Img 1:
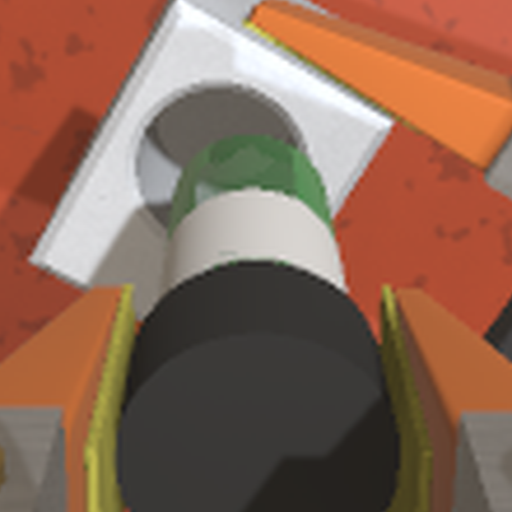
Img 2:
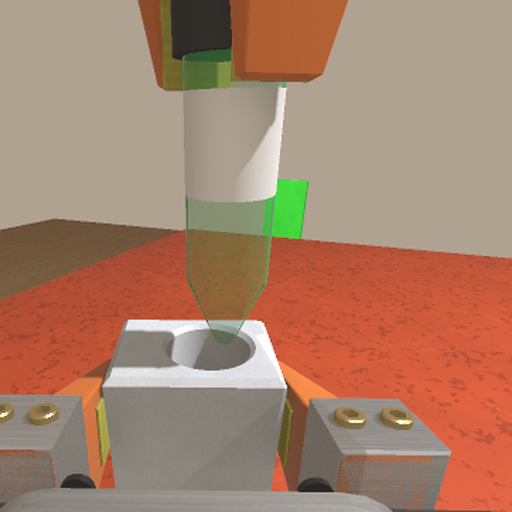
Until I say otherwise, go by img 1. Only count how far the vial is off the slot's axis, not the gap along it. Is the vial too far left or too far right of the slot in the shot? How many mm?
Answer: Right, 4.0 mm
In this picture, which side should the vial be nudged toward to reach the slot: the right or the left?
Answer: It should be nudged toward the left.
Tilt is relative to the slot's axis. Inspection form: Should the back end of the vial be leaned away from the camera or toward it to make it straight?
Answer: The back end should be leaned 2° toward the camera.
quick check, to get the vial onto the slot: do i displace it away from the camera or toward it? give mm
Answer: away from the camera, 2.4 mm
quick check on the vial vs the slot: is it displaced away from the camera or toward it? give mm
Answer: toward the camera, 2.4 mm
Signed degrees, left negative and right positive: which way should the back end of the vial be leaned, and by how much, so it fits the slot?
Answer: -2°
